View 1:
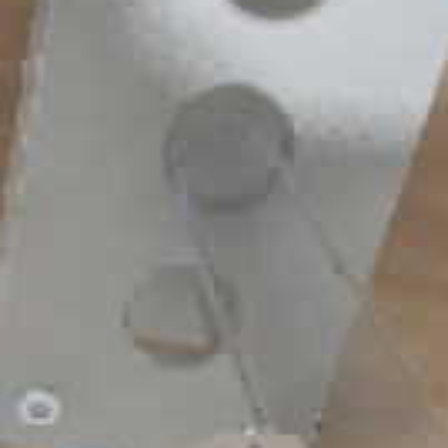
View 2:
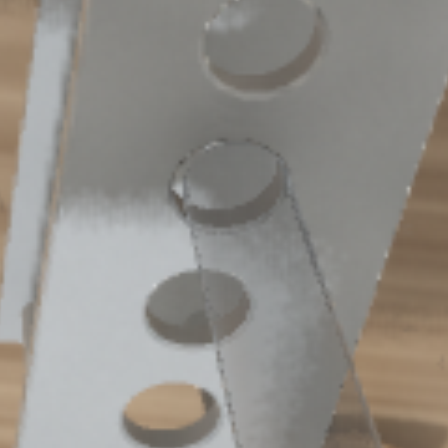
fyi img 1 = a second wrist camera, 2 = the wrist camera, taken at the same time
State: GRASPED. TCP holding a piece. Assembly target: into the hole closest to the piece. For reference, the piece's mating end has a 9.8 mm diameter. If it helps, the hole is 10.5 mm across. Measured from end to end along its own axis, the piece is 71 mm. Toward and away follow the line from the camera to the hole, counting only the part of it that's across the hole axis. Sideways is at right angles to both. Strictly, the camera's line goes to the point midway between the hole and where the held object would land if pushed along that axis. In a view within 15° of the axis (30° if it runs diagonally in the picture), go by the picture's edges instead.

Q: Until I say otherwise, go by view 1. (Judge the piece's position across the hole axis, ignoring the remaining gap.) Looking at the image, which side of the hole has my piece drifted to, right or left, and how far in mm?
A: Left, 1.1 mm

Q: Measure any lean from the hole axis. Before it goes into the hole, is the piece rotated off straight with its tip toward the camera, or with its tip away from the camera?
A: It's rotated with its tip toward the camera.

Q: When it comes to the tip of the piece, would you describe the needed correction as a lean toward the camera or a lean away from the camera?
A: Away

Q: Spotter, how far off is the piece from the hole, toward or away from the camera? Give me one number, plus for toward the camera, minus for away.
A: -1.8 mm

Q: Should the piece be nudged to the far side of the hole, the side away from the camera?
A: No

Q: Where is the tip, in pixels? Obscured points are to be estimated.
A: (227,179)

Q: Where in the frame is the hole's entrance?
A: (228,150)

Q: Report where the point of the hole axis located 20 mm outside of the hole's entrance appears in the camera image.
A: (269,233)

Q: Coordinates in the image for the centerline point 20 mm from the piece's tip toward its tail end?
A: (276,281)

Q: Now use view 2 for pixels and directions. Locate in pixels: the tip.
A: (234,180)

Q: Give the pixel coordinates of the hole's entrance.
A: (228,187)

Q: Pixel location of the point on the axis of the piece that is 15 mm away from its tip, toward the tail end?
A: (263,287)

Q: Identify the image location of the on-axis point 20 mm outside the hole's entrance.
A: (275,342)

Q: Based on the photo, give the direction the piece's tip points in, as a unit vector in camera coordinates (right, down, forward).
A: [0.04, -0.49, 0.87]

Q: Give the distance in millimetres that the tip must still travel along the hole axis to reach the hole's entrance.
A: 1.6 mm

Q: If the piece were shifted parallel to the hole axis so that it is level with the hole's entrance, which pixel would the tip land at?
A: (230,170)

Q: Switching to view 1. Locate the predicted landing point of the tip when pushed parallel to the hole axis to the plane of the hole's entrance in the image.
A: (225,174)

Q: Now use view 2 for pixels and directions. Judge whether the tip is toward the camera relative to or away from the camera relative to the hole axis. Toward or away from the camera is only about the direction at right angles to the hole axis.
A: Toward

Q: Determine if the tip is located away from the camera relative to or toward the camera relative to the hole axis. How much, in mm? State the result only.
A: 2.0 mm toward
